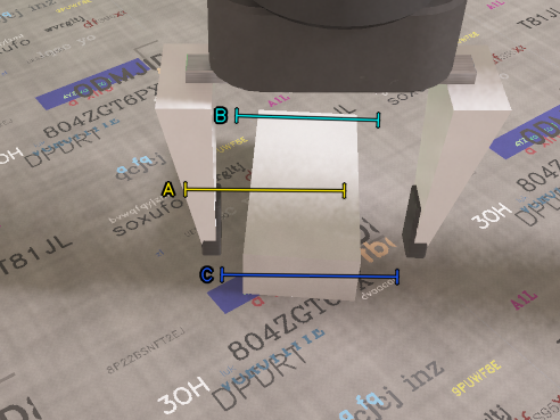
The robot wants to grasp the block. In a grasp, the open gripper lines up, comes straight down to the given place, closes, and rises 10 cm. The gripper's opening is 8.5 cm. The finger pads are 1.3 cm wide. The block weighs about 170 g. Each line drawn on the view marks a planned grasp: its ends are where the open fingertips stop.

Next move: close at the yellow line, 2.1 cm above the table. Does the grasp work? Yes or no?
No
